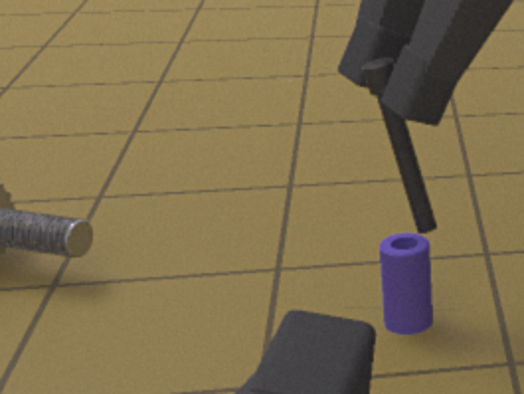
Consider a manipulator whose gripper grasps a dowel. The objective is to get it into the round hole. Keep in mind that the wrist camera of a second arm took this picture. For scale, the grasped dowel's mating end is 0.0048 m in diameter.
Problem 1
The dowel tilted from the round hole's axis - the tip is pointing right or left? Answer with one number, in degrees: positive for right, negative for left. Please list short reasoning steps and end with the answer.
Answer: Tip at (427,229)
30 mm back along its center line: (391,110)
If it were straight, that would be at (421,109)
The difference has a component of 30.1 px left
At about 4.5 px/mm, that's 30.1 / 4.5 = 6.7 mm
Its top leans asin(6.7 / 30) = 13° that way, so its tip points right
So: 13

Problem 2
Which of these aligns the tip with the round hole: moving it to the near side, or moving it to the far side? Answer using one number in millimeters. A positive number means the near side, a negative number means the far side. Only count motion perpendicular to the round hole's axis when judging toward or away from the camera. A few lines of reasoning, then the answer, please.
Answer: Tip at (427,229), round hole at (404,243)
Gap along the axis ≈ 1.6 mm
Pushed straight in, it lands at (427,235)
Its miss has a component of 6.7 px to the far side
Scale that way ≈ 1.9 px/mm
Offset = 6.7 / 1.9 = 3.5 mm
So: 3.5

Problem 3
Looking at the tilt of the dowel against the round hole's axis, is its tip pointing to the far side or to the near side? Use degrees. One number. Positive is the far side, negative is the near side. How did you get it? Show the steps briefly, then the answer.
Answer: If it were straight, the dowel would be seen about 64° from end-on
It's seen about 69° from end-on
Its top leans 69 - 64 = 5° to the far side, so its tip points to the near side
So: -5

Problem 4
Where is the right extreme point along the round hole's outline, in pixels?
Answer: (418,242)

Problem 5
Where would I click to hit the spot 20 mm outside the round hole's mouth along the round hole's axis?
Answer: (400,163)

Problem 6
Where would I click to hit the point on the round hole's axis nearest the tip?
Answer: (404,237)
